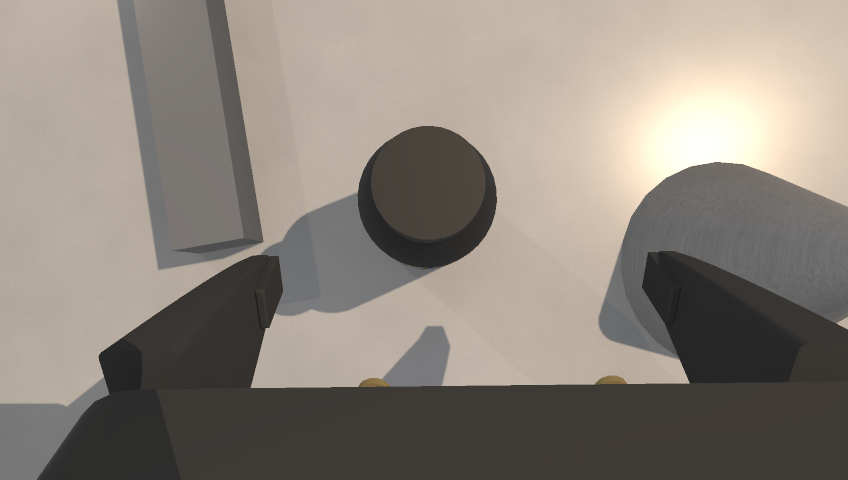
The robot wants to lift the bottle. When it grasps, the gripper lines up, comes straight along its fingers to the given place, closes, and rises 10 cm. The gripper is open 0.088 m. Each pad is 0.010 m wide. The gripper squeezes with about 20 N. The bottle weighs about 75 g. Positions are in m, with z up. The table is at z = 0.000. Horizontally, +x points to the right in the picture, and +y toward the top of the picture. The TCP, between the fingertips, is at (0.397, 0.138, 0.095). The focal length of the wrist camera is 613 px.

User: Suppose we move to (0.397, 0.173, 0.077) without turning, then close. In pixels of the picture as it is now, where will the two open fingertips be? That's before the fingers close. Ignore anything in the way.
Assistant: (299, 147) and (618, 144)

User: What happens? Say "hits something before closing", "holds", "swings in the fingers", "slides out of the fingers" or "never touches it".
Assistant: holds

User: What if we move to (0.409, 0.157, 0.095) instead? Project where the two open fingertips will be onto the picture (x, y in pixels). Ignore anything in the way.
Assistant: (331, 196) and (691, 193)

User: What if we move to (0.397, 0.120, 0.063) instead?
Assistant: (305, 337) and (605, 333)
